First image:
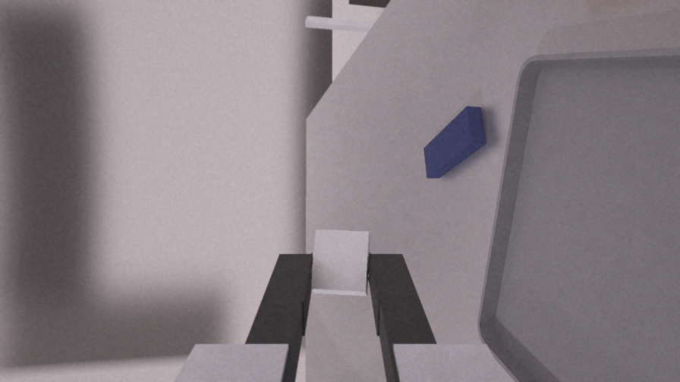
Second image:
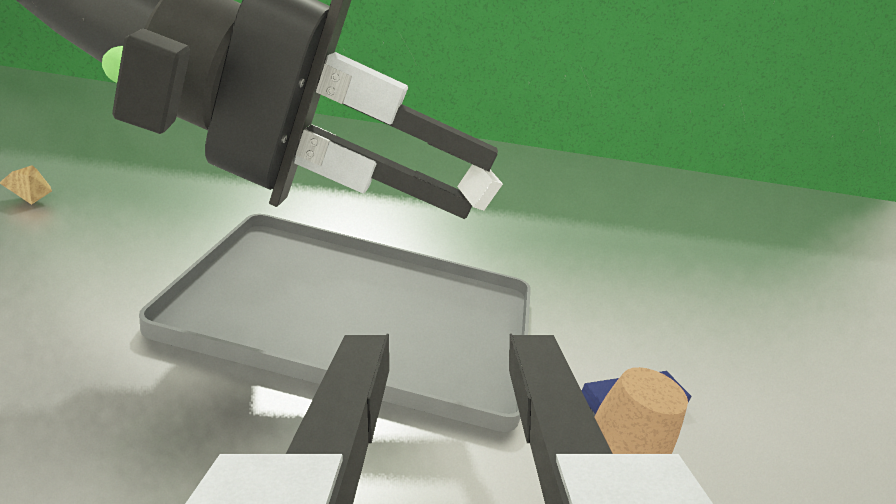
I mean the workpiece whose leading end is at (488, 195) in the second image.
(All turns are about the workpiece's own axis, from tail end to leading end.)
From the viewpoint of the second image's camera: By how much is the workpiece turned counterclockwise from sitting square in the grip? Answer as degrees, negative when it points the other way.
-8

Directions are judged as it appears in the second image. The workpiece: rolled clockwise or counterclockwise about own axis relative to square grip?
Clockwise
